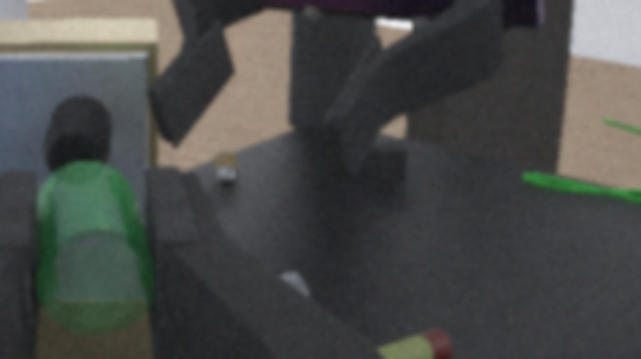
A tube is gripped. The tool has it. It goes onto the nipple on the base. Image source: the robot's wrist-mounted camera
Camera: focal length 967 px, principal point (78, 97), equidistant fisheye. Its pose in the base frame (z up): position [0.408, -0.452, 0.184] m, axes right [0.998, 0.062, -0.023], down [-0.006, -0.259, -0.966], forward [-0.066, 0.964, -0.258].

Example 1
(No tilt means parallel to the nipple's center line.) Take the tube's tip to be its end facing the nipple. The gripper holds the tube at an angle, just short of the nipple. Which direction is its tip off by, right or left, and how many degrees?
Left, 6 degrees
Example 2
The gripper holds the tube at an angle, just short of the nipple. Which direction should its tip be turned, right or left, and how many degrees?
Right, 6 degrees
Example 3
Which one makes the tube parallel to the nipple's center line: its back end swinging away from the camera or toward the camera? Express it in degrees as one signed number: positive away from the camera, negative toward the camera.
1
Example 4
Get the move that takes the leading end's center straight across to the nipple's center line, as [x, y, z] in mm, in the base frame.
[-4.5, 0.0, 0.0]
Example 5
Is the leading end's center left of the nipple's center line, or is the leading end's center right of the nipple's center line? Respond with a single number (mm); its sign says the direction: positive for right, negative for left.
4
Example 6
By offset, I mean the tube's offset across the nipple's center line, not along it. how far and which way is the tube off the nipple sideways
4 mm right
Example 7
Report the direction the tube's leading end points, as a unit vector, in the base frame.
[-0.11, 0.99, 0.00]
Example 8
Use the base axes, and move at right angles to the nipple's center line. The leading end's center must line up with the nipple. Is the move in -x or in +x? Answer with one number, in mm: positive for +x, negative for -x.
-4
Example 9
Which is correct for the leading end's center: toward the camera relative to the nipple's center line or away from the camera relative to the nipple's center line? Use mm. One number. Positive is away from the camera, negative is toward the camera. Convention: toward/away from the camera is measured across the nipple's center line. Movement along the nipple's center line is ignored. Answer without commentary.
-1
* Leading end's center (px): (86, 208)
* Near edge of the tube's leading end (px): (94, 161)
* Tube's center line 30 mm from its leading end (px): (95, 271)
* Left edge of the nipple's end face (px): (47, 154)
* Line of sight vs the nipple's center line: 19 degrees
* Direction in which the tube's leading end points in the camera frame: [-0.04, -0.26, 0.97]
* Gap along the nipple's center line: 30 mm
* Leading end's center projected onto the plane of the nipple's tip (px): (93, 159)
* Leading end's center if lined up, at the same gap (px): (64, 208)
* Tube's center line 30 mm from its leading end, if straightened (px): (76, 272)
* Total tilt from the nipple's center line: 6 degrees
